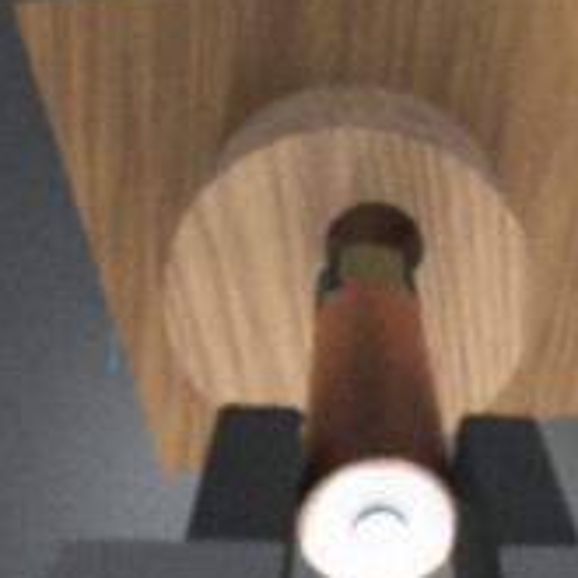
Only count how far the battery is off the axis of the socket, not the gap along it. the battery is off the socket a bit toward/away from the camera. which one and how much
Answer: away, 6 mm
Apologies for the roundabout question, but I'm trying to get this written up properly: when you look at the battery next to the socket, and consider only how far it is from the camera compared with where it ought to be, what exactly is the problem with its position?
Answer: It's too far from the camera
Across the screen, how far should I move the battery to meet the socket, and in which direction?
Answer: 2 mm to the right
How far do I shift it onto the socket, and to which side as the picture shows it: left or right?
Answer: 2 mm to the right
